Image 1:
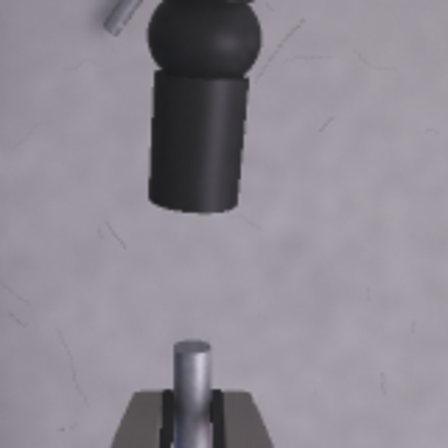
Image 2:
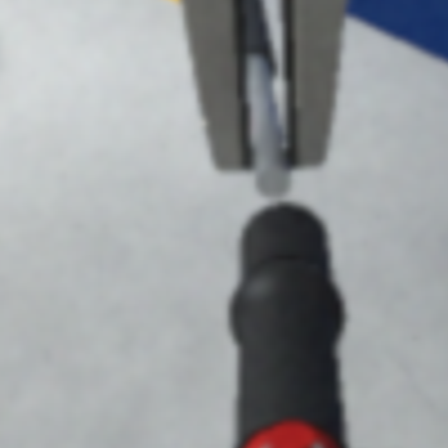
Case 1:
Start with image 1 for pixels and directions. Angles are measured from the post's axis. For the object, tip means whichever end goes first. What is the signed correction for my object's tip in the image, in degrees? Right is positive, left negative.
3.9°

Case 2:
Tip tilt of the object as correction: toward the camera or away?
As correction, the tip should be tilted 4.1° toward the camera.

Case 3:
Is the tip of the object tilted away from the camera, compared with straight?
Yes

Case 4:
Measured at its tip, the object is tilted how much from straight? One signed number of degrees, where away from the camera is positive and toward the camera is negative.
+4.1°

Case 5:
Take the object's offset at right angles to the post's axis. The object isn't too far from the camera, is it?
No, it isn't.

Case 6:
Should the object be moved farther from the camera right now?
Yes

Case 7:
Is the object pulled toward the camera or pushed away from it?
pulled
